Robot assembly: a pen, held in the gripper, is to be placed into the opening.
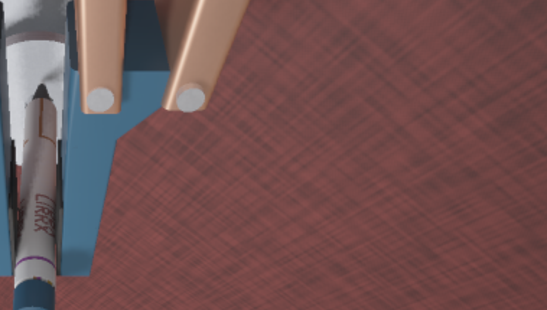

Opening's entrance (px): (39, 106)
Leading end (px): (42, 80)
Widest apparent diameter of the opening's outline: 30 px
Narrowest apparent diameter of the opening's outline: 26 px
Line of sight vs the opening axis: 35°
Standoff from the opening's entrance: 0 mm
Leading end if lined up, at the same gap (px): (39, 106)
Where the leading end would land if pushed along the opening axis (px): (42, 80)

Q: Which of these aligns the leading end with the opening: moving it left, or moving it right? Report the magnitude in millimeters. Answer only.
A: Left, 1 mm

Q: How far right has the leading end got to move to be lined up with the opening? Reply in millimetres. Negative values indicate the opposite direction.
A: -1

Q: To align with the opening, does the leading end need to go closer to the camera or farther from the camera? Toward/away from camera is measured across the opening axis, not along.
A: Farther

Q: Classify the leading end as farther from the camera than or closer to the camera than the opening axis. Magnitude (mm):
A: Closer, 10 mm

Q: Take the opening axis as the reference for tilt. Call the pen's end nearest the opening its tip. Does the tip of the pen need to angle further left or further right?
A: Further left

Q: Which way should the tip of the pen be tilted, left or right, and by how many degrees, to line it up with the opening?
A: Left, 3 degrees
